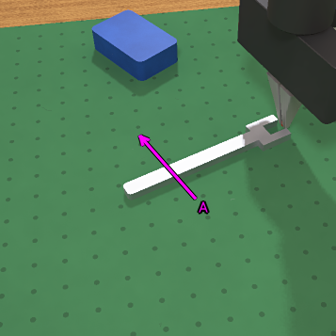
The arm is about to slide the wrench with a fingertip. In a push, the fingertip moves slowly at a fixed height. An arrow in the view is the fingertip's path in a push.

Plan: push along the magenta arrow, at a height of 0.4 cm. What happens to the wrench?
It slides, and turns clockwise by about 40° (seen from above).
